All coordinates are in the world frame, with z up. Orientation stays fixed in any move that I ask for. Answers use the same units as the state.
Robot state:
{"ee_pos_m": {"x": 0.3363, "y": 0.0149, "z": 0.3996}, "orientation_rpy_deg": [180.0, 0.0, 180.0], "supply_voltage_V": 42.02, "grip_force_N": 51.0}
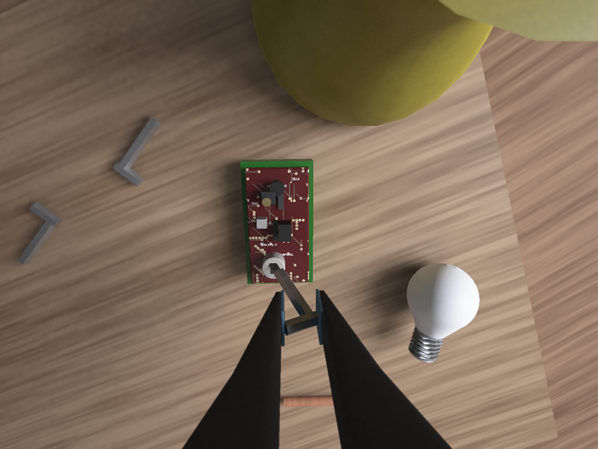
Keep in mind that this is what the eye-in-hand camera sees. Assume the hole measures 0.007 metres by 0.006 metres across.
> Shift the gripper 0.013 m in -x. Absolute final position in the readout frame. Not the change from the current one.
{"x": 0.3233, "y": 0.0149, "z": 0.3996}
